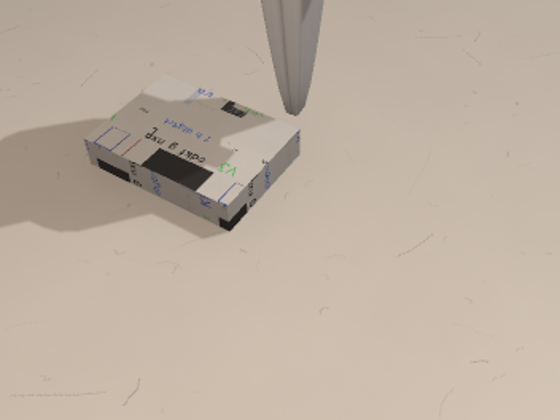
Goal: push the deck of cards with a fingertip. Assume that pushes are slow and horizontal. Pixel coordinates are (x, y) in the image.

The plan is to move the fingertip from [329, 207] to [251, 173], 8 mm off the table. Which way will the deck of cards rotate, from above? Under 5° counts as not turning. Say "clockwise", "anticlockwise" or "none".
none
